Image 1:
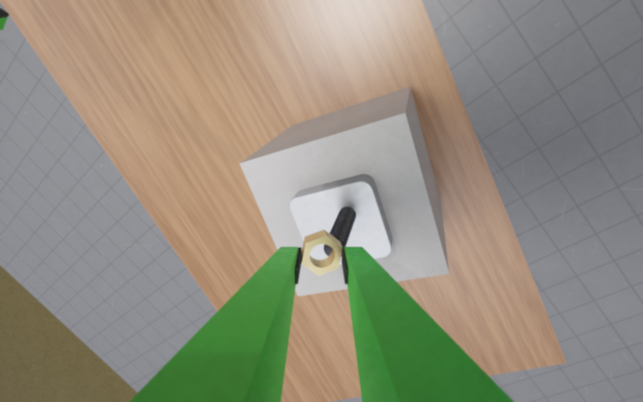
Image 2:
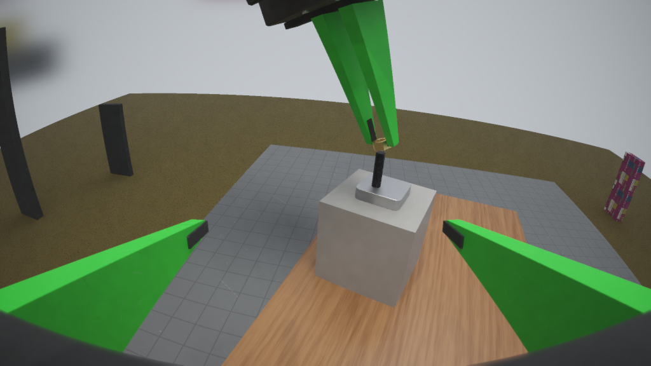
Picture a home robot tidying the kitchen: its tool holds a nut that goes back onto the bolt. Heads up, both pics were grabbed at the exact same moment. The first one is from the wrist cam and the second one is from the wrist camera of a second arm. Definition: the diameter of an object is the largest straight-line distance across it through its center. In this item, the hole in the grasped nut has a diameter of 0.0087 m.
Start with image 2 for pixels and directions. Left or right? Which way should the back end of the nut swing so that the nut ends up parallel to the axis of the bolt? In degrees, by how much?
Right, 21 degrees
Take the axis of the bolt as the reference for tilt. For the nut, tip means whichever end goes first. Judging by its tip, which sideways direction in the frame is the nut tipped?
Right
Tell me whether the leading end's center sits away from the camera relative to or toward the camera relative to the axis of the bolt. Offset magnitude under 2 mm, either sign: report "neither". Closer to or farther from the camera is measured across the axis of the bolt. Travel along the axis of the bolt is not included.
Toward
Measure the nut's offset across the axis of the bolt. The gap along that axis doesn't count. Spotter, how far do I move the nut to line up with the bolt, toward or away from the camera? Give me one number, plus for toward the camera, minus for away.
-4.7 mm
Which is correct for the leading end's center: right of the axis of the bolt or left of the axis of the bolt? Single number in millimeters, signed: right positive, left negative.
1.2
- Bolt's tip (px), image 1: (333, 249)
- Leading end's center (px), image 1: (320, 248)
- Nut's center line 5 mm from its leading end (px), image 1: (321, 254)
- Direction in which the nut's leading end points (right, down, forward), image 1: [-0.10, -0.26, 0.96]
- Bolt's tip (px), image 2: (380, 152)
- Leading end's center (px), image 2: (382, 148)
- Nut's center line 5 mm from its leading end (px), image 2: (381, 142)
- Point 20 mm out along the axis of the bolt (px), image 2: (383, 128)
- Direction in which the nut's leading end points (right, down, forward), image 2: [0.28, 0.91, 0.30]
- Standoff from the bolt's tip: 4.9 mm
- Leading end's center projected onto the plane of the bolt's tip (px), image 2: (381, 154)
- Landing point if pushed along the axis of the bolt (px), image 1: (323, 241)
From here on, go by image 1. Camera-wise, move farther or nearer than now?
Farther
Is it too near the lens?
Yes
